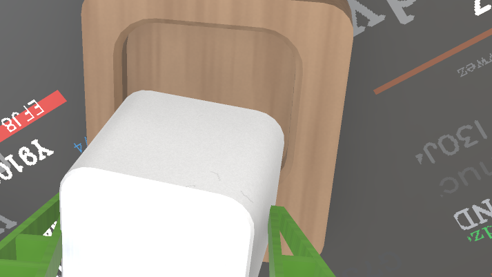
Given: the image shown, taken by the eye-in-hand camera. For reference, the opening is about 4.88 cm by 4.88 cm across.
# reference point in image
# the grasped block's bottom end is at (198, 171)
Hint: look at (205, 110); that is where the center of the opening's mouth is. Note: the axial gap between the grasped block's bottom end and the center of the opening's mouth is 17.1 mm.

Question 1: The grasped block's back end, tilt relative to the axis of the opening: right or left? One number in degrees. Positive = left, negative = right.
7

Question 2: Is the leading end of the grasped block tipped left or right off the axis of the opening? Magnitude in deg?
7° right

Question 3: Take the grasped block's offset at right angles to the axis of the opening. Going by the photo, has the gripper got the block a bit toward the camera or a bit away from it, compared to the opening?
A bit away from the camera, 9.3 mm.

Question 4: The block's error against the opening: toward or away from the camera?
Away

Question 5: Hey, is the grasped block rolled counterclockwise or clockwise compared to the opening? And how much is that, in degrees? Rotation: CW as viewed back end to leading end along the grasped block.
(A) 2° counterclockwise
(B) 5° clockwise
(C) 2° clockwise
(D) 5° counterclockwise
C

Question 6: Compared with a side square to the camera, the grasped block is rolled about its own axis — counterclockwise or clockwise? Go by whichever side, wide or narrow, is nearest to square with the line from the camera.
Counterclockwise

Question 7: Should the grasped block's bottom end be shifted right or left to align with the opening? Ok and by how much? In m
0.0027 m left

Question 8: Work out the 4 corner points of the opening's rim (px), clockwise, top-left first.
(119, 22), (299, 38), (283, 190), (122, 173)

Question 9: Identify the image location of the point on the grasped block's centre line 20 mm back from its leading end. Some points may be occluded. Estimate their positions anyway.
(177, 213)

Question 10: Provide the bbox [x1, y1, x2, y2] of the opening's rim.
[119, 22, 299, 190]

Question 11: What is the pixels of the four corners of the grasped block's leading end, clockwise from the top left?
(124, 86), (285, 116), (266, 250), (122, 218)

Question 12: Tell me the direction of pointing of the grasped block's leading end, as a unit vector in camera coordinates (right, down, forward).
[0.23, -0.46, 0.86]

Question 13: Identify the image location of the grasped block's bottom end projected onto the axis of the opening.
(196, 140)

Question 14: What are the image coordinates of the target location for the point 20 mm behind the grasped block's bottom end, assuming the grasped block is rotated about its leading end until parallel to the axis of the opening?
(186, 214)

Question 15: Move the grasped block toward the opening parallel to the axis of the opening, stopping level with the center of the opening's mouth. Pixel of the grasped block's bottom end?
(206, 139)
